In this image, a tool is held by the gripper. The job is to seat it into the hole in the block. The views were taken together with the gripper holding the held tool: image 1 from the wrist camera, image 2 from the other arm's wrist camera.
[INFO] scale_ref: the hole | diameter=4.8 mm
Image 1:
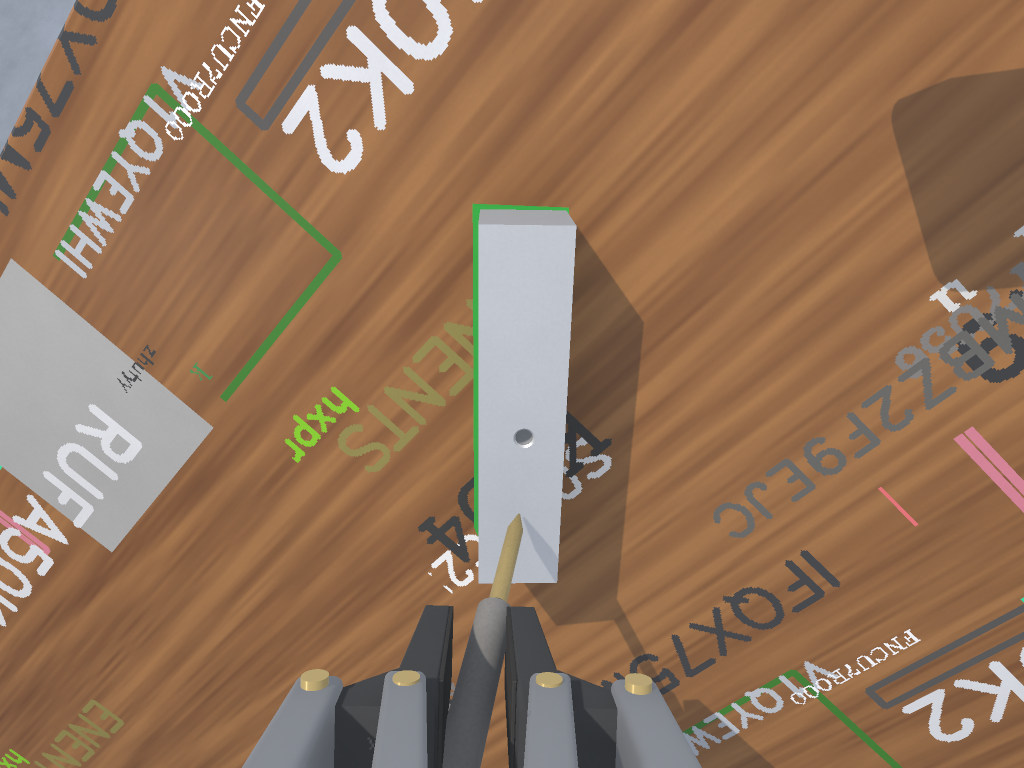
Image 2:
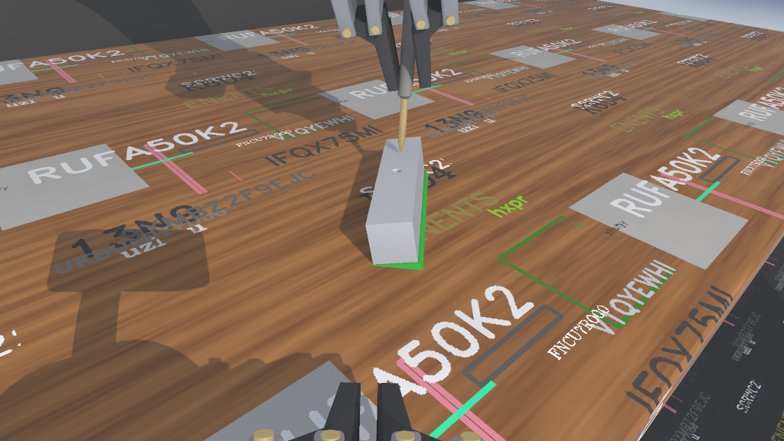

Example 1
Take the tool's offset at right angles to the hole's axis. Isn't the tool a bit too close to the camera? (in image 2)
No

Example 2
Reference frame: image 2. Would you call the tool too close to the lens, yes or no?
No

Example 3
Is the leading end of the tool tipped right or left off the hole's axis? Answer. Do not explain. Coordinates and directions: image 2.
left

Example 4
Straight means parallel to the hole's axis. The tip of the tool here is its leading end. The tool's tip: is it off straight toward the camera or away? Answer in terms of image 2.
Toward, by 5°.

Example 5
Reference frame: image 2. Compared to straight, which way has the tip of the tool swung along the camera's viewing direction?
Toward the camera
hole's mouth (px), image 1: [524, 438]
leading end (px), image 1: [519, 514]
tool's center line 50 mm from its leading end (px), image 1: [483, 660]
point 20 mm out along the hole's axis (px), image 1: [527, 475]
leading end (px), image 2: [400, 151]
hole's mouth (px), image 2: [396, 170]
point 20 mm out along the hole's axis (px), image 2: [392, 139]
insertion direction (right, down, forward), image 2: [0.14, 0.84, 0.53]
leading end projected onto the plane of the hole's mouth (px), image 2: [401, 153]
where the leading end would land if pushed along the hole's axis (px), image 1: [518, 511]
